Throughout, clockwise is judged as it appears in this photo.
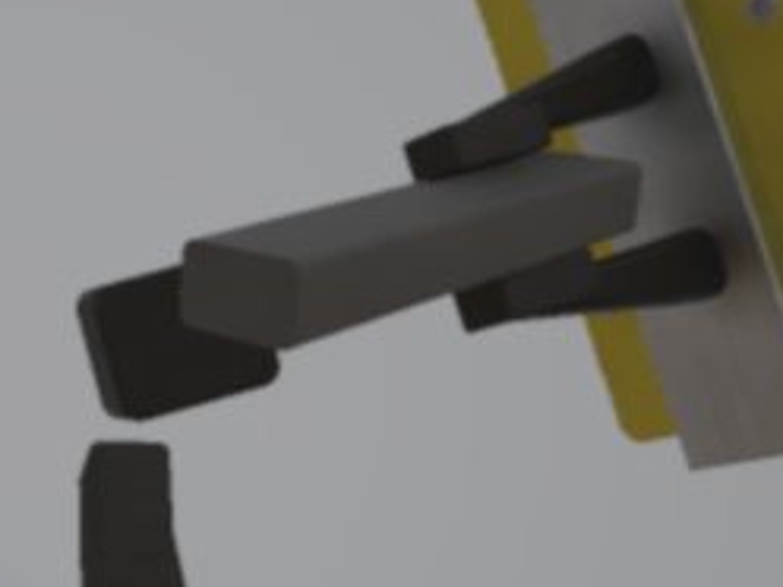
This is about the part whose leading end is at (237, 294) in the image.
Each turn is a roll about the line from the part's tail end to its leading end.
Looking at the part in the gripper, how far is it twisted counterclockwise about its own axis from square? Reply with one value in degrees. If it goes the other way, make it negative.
-27

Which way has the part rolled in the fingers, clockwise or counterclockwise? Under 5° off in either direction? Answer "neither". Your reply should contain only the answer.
Clockwise
